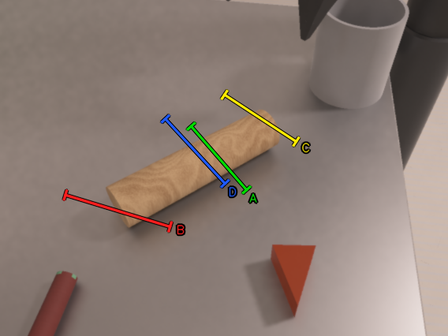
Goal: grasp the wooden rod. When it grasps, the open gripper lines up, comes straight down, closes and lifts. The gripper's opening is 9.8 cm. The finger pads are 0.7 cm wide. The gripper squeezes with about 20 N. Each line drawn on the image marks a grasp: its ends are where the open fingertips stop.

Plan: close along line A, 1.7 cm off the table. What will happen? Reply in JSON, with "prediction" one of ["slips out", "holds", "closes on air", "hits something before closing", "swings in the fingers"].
{"prediction": "holds"}
